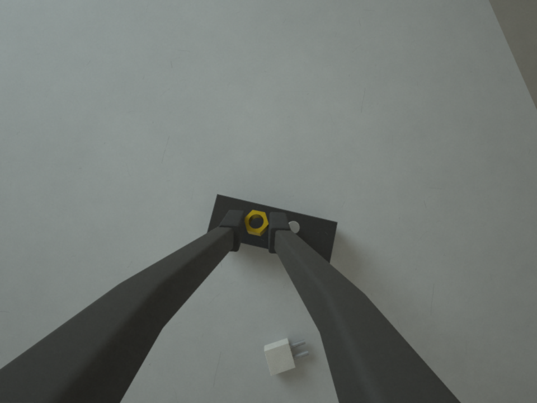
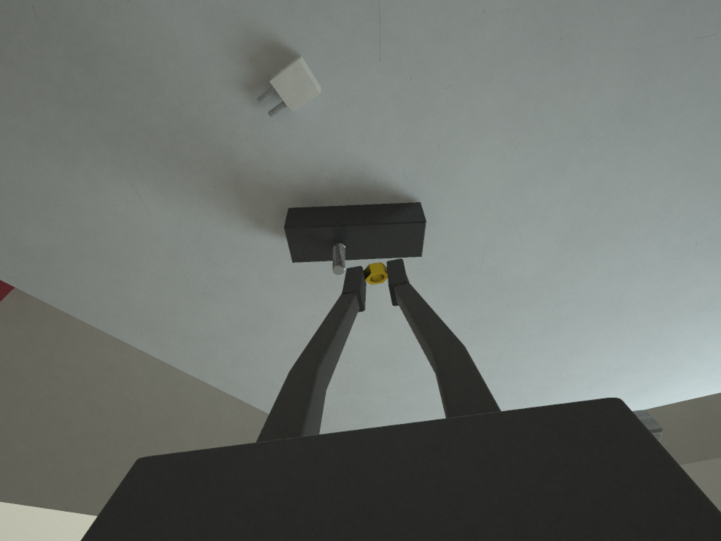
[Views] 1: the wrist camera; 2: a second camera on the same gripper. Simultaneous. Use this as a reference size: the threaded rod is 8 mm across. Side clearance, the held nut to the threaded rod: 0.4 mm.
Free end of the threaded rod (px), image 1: (293, 227)
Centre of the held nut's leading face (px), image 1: (257, 224)
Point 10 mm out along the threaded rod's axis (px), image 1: (295, 226)
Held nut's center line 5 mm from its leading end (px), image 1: (256, 222)
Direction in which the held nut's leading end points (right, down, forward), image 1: [0.05, 0.37, 0.93]
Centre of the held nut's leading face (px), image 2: (375, 268)
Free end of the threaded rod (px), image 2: (338, 270)
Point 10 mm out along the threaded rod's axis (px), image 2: (338, 282)
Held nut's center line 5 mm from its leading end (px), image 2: (376, 275)
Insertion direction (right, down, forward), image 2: [-0.05, -0.69, 0.72]
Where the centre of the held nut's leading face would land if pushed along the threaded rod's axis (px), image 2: (374, 264)
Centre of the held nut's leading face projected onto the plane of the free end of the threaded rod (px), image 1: (257, 224)
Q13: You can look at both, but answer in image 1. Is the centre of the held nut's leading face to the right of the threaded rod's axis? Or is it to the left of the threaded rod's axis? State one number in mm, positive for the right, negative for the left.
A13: -22
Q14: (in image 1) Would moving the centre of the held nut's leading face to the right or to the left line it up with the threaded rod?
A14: Right
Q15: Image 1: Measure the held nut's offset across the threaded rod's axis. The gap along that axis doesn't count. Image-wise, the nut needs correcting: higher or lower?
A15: Lower
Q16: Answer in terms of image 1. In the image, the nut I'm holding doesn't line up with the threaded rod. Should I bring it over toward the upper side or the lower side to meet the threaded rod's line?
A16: lower
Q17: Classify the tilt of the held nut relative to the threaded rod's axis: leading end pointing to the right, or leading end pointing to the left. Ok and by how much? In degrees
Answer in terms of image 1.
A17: Right, 5°
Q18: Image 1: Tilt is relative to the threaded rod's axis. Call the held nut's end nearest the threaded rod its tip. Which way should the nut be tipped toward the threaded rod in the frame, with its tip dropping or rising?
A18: rising
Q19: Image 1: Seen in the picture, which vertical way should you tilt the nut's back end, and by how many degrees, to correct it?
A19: Down, 14°
